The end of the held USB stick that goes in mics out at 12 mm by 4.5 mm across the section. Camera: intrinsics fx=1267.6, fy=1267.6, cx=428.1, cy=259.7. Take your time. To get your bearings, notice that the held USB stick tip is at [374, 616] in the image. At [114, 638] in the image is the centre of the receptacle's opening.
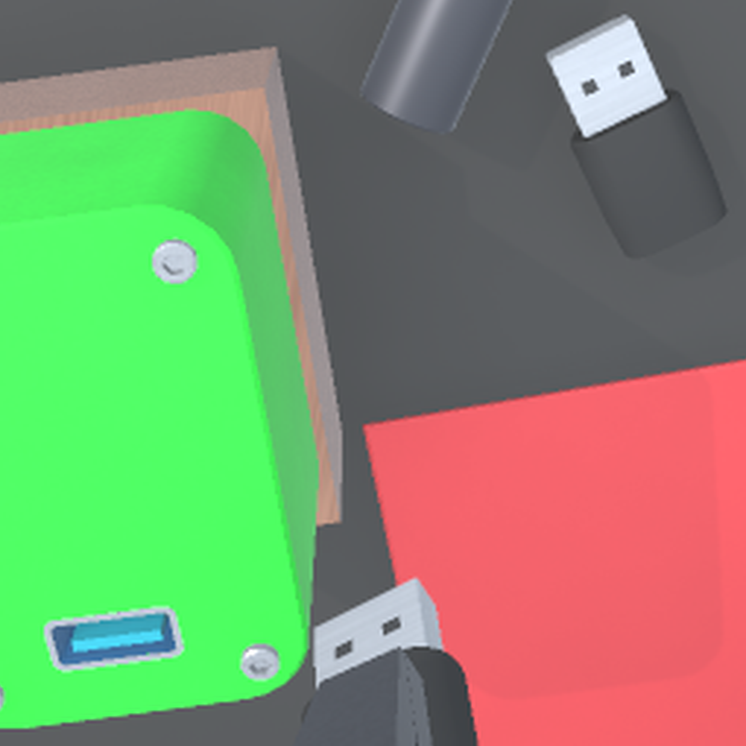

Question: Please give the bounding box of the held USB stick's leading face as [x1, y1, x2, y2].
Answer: [312, 575, 436, 657]

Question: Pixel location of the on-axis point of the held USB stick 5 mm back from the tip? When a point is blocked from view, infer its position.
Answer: [378, 648]

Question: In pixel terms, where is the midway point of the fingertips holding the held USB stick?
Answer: [412, 743]

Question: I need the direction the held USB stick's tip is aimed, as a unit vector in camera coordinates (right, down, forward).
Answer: [-0.10, -0.38, 0.92]

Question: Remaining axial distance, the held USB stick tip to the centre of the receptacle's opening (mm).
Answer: 4 mm

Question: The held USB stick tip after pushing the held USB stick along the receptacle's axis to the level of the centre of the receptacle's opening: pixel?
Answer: [374, 590]

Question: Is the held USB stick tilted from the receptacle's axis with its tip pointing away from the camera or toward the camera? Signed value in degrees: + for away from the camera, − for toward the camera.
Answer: 0

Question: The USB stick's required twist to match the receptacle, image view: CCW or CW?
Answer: CW

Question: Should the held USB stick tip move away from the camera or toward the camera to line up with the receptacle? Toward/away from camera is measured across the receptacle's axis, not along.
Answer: away

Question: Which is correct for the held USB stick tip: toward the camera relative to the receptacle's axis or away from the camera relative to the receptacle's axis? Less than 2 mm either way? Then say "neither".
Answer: toward

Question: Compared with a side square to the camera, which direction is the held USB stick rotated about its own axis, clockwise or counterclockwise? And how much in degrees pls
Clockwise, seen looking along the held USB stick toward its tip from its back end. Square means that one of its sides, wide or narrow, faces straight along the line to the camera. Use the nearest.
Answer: counterclockwise, 24°

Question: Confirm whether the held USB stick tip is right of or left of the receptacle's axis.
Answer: right
